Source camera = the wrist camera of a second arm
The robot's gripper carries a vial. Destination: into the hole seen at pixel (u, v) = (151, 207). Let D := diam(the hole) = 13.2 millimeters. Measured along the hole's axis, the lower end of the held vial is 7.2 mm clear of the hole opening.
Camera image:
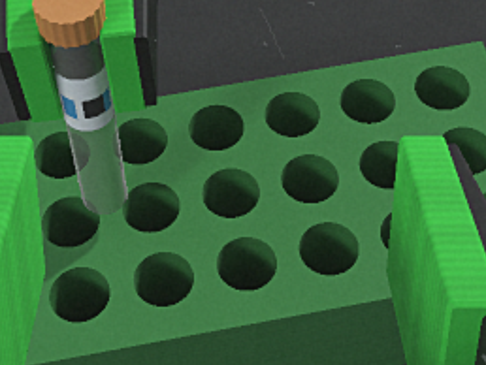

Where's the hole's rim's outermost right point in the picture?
(179, 200)
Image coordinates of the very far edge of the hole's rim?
(145, 183)
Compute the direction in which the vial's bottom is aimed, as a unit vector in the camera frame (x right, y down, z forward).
[0.03, 0.60, 0.80]
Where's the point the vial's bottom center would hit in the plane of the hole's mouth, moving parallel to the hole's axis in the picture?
(109, 213)
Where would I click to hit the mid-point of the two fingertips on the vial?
(80, 80)
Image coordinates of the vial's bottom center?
(105, 197)
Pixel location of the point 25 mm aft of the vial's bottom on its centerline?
(92, 128)
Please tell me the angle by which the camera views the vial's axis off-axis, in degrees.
35
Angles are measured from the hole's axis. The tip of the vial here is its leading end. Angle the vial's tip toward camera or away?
away
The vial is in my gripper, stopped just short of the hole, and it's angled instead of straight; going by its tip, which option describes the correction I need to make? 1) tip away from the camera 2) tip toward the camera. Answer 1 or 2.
1
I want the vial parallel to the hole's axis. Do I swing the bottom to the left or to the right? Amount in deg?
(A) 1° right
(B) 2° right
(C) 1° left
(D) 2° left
B
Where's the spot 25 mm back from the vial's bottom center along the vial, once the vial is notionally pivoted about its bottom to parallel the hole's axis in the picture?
(89, 134)
